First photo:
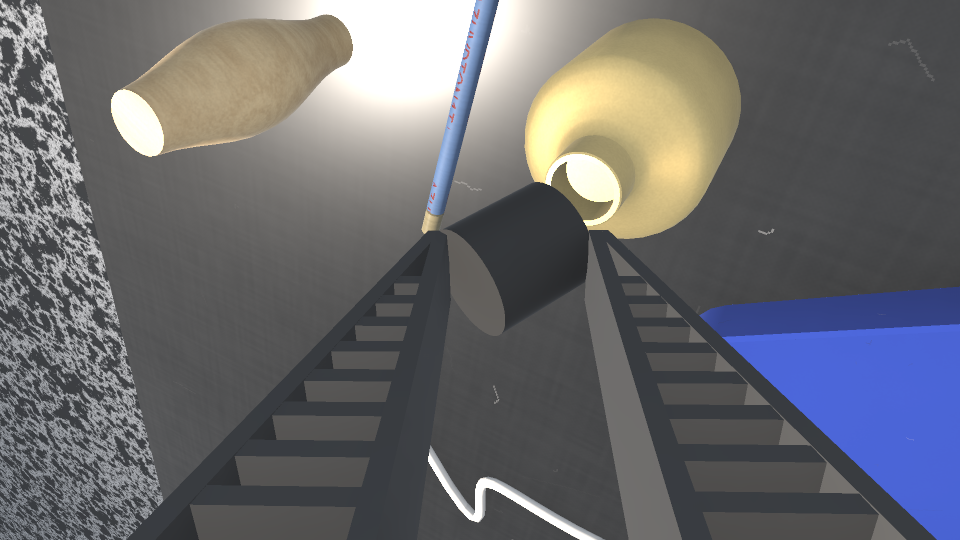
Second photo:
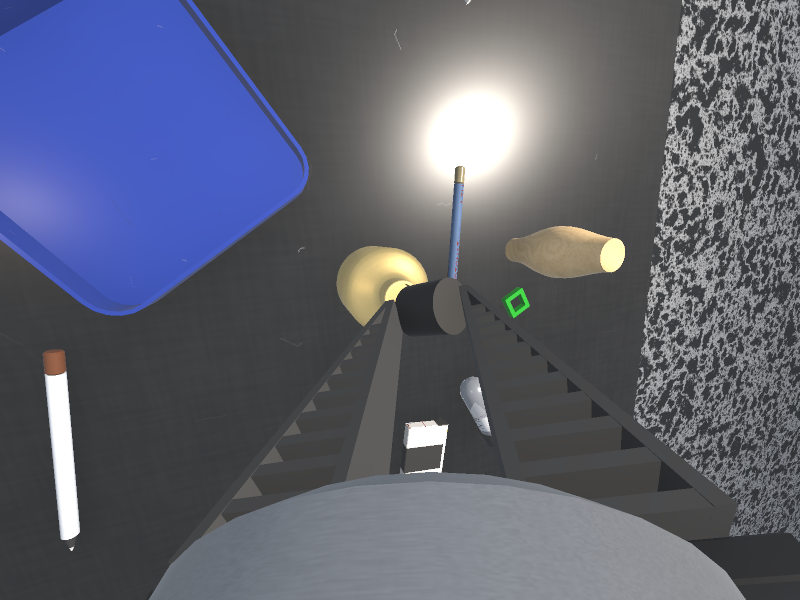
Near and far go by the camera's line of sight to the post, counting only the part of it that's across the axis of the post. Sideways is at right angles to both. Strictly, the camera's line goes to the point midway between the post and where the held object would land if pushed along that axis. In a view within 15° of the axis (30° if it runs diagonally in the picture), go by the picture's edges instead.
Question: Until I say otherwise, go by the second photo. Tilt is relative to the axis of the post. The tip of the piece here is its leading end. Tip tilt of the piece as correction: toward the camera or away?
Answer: As correction, the tip should be tilted 14° away from the camera.
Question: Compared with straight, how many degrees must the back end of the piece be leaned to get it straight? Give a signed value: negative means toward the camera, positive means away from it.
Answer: -14°
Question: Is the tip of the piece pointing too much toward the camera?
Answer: Yes
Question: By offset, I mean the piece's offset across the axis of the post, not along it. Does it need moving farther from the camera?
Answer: Yes.
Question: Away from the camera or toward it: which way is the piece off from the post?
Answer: toward
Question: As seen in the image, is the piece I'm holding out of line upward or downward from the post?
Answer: downward
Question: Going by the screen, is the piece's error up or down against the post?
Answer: The error is down on the screen.
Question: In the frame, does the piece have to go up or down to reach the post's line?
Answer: It has to go up in the frame.
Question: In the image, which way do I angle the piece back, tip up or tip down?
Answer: Tip up
